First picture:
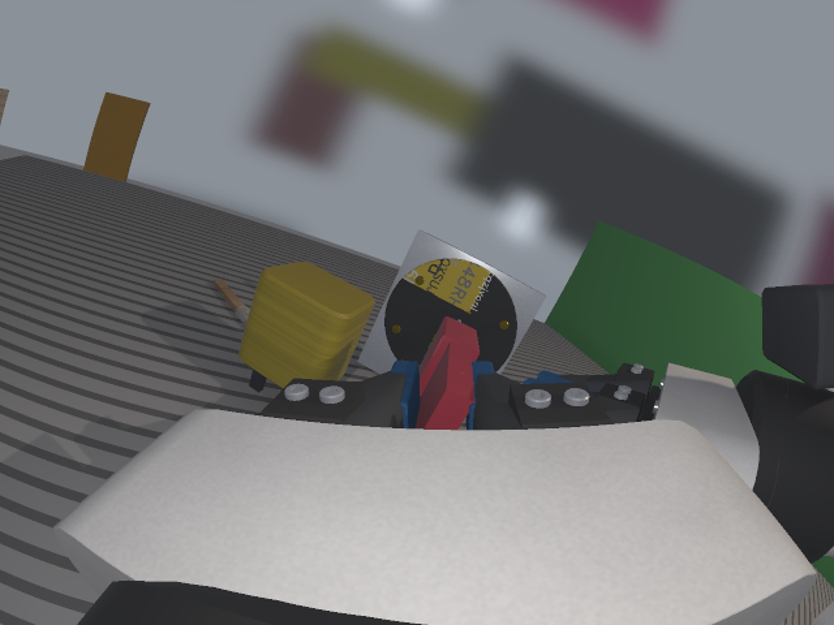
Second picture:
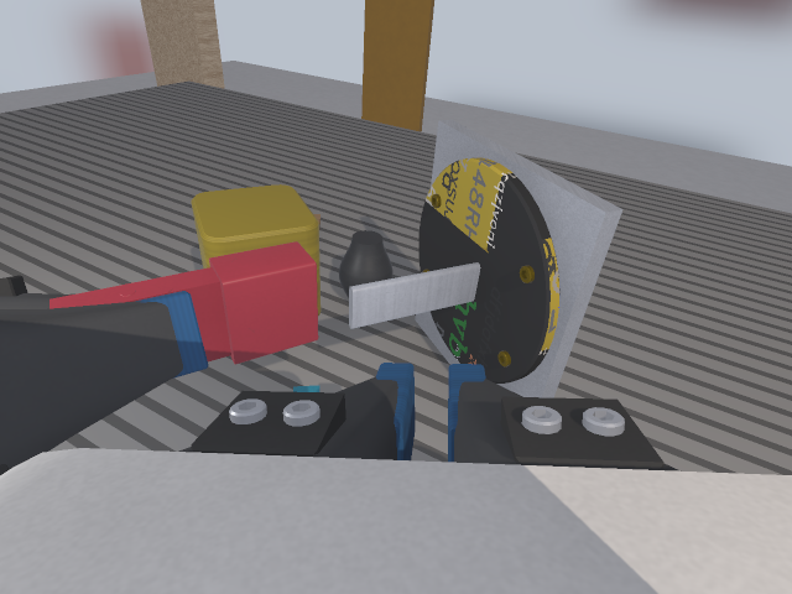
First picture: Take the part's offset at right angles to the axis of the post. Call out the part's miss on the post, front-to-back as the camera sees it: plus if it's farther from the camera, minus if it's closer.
-8.7 mm
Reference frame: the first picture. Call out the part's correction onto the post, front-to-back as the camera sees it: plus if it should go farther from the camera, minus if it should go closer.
+8.7 mm
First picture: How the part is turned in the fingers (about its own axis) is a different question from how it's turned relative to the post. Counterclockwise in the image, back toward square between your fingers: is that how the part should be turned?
Yes
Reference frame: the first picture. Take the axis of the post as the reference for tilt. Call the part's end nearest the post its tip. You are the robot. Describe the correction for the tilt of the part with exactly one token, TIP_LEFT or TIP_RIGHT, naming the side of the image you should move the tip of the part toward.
TIP_RIGHT
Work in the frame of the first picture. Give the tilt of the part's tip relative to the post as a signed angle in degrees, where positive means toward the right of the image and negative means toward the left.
-6°
